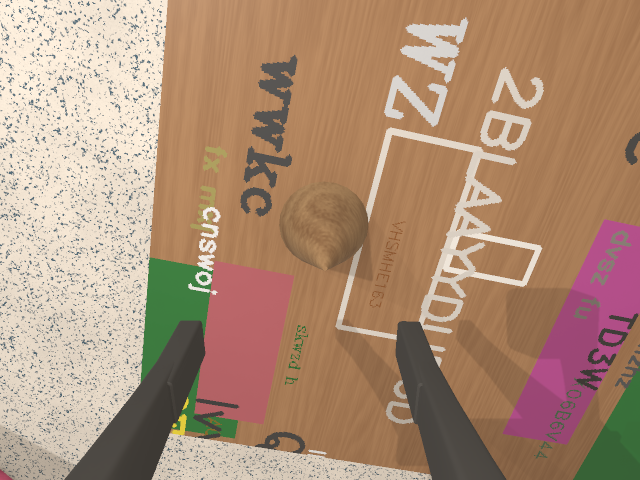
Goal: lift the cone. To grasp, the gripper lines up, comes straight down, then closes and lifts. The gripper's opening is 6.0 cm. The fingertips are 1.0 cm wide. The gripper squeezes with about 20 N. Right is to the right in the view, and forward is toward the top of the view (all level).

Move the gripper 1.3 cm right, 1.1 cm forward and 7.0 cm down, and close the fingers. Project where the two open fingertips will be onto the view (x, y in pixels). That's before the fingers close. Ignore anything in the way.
[269, 229] and [400, 230]

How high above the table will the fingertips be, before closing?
4.3 cm

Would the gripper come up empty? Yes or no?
Yes

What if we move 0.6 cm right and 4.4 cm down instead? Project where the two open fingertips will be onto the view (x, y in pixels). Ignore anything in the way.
[246, 275] and [392, 276]

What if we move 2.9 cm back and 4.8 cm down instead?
[238, 331] and [373, 332]

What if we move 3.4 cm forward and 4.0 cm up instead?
[134, 308] and [442, 310]

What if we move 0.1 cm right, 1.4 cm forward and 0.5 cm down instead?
[208, 291] and [401, 292]

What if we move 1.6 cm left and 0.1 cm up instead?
[152, 339] and [345, 339]

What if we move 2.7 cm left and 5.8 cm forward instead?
[80, 151] and [307, 152]

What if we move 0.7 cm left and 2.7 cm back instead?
[190, 405] and [369, 405]
